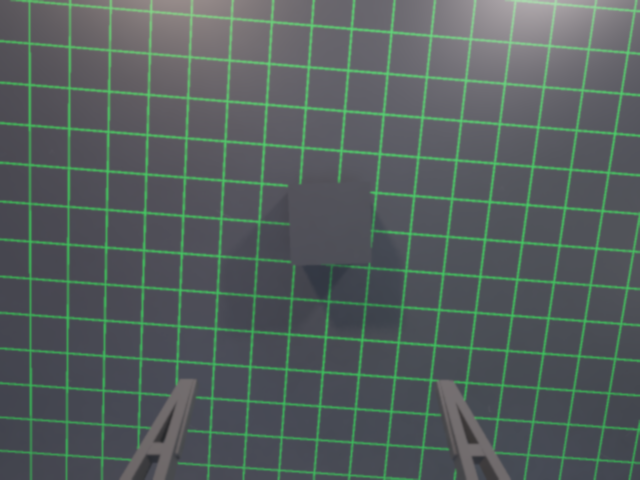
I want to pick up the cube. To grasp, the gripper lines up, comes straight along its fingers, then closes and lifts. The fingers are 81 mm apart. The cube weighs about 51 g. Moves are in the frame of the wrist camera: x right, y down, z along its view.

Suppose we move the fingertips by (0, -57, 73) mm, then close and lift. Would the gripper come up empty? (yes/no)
no
